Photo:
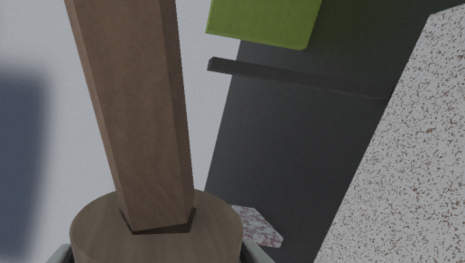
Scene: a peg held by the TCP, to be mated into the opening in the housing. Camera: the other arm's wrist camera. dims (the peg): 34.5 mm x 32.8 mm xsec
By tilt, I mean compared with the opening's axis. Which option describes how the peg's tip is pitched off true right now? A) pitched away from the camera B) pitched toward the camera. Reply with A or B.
A

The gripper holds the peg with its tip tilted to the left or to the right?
The tip is tilted to the right.

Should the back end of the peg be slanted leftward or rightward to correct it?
It should be slanted rightward.

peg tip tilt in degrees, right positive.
8.1

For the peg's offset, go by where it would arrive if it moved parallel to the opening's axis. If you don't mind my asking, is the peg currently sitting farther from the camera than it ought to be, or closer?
closer
